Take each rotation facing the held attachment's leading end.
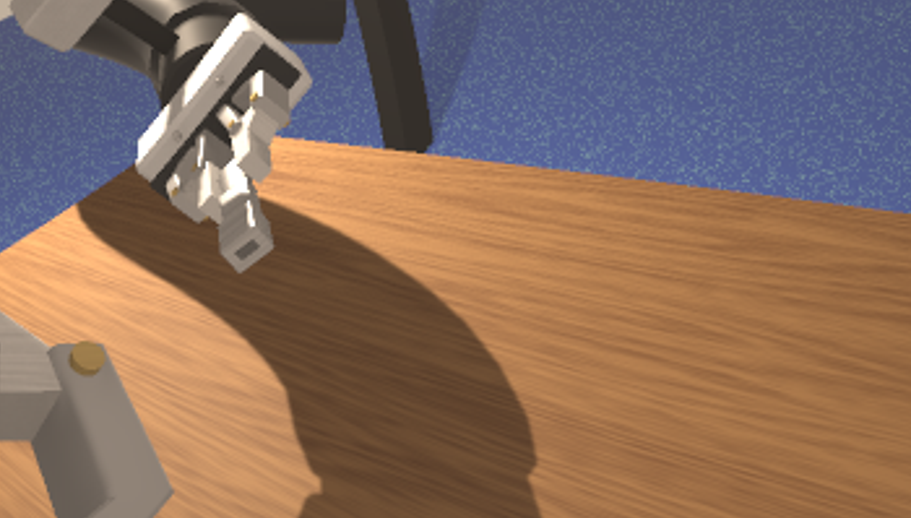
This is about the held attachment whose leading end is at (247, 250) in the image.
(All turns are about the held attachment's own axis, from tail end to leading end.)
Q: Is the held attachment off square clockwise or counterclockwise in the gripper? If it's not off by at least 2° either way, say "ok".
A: clockwise
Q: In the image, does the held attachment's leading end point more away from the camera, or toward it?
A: toward
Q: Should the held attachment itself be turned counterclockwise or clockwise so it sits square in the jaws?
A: counterclockwise
